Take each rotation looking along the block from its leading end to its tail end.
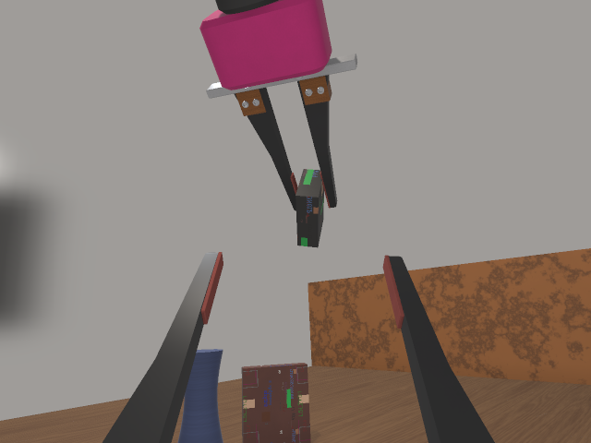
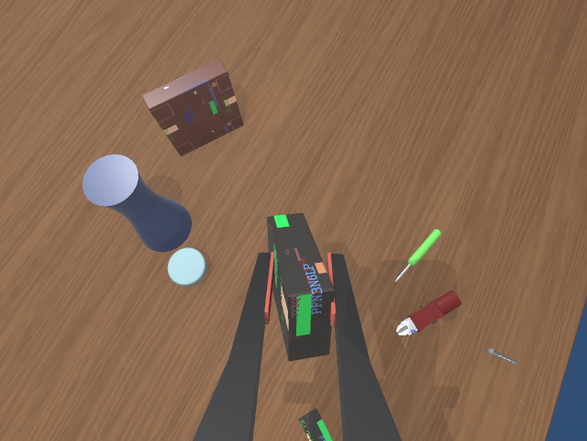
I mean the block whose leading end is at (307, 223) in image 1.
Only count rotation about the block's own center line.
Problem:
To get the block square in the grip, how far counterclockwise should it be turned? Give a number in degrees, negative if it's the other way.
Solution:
13

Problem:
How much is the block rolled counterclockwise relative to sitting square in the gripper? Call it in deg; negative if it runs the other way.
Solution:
-13
